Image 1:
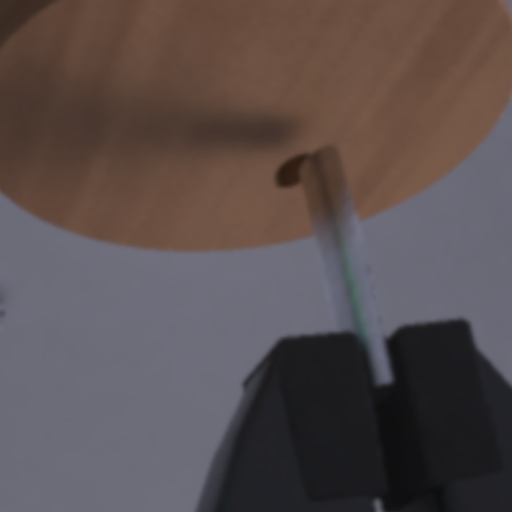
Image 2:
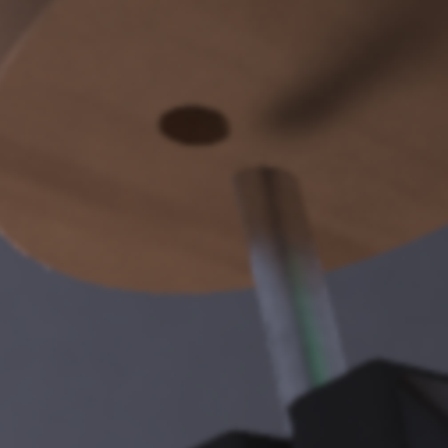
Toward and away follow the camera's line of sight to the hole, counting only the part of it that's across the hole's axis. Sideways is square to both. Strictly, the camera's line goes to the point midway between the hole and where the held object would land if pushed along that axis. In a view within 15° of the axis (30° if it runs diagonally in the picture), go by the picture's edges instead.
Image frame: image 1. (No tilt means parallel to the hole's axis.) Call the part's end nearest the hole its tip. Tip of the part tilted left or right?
Left
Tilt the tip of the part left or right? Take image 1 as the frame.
Right
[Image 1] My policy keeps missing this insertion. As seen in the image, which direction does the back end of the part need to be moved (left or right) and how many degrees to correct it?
Left, 4 degrees
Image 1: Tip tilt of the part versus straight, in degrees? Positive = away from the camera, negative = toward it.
-2°
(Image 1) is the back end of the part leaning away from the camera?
yes
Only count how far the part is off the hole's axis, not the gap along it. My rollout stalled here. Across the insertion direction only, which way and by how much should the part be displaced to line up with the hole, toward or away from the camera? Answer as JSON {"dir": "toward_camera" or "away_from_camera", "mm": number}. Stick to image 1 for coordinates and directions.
{"dir": "away_from_camera", "mm": 7}
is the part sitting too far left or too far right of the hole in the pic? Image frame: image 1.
too far right
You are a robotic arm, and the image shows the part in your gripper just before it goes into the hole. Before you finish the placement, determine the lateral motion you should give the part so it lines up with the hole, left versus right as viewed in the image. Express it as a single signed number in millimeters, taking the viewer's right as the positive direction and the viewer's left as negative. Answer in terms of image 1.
-3 mm
